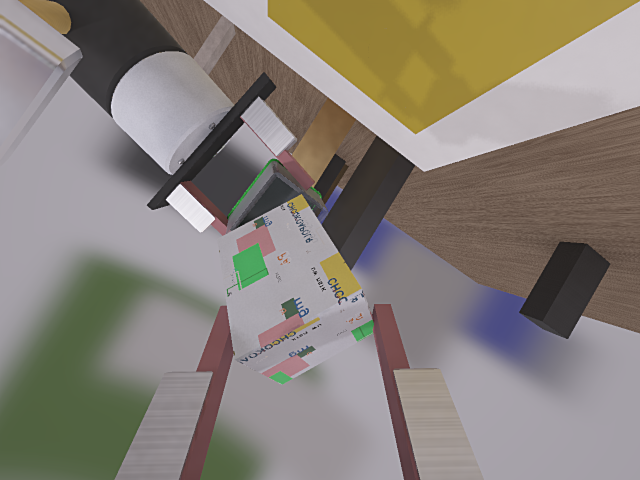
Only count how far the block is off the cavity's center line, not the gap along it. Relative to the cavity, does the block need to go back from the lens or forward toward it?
Back from the lens, 2.9 mm.
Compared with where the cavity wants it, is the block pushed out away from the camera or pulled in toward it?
Pulled in
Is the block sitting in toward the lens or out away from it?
in
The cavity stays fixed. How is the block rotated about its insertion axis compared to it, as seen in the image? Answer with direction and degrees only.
clockwise 26 degrees
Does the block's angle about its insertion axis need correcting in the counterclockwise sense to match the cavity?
Yes.
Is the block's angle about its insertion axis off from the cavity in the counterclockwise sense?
No.
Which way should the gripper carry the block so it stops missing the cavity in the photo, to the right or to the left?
It should carry it to the right.
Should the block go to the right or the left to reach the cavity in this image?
The right
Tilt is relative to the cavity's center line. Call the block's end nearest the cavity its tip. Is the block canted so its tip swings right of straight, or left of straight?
Left
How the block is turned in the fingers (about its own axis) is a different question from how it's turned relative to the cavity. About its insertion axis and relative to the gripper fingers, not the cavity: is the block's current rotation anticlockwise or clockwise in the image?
anticlockwise
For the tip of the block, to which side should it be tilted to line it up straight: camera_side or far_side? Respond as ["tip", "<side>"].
["tip", "far_side"]
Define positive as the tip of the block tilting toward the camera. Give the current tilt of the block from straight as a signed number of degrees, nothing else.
11
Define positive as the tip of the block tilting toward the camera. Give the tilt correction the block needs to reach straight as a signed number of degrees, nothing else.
-11
